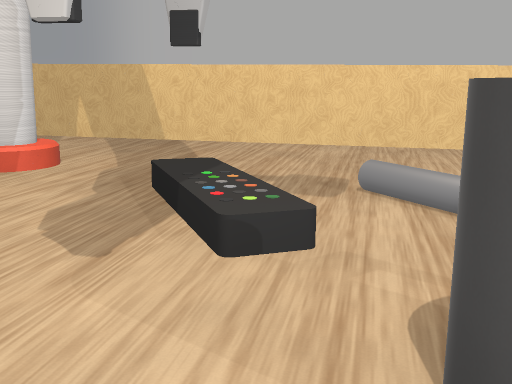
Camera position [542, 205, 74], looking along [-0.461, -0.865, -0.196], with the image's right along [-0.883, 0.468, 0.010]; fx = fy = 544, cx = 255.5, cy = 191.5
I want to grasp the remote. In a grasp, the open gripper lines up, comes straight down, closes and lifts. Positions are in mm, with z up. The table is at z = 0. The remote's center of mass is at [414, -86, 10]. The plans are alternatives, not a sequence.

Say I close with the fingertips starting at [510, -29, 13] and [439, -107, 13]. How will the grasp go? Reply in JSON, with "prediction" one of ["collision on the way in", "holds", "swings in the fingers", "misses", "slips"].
{"prediction": "collision on the way in"}

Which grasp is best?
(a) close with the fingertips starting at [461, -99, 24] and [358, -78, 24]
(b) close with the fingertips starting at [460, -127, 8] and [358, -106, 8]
(b)

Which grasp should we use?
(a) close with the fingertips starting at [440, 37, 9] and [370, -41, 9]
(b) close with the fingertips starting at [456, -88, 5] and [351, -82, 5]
(b)

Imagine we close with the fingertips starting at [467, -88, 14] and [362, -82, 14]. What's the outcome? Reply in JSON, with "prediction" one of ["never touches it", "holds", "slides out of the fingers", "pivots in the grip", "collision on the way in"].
{"prediction": "holds"}

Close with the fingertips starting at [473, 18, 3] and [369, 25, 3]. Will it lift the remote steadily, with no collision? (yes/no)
no

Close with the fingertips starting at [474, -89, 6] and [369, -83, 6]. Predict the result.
It's held firmly, and lifts cleanly.

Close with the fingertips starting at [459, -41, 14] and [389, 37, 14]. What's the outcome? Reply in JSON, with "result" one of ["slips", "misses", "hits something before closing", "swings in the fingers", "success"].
{"result": "slips"}

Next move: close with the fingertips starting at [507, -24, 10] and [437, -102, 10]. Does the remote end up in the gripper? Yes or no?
No

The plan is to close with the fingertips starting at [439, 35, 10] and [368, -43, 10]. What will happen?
A finger catches its edge, and pushes it aside.

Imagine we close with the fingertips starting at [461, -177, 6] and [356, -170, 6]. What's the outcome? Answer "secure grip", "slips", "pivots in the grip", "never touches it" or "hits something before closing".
secure grip

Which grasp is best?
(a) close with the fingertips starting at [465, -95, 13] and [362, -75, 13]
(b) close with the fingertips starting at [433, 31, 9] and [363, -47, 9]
(a)
